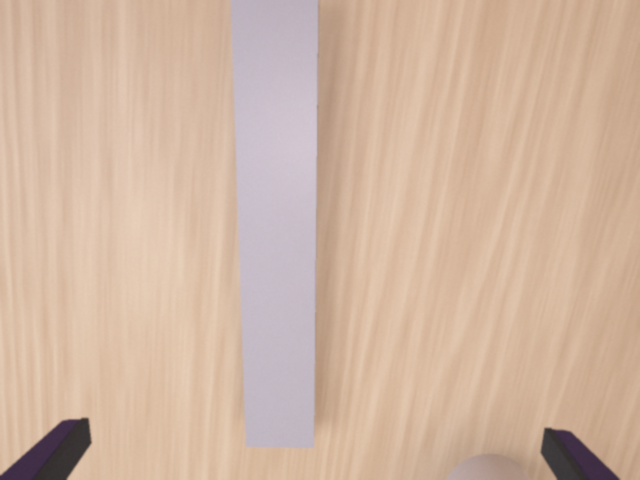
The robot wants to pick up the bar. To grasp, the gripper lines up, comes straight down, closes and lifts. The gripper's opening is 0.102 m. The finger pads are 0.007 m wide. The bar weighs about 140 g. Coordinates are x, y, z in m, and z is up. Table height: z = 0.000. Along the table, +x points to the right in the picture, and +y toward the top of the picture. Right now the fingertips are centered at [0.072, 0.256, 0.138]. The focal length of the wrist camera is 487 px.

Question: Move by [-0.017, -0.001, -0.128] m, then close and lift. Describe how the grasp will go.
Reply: It's held firmly, and lifts cleanly.

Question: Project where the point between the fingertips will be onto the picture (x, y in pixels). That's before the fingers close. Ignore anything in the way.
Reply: [285, 262]

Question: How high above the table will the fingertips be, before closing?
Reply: 0.010 m
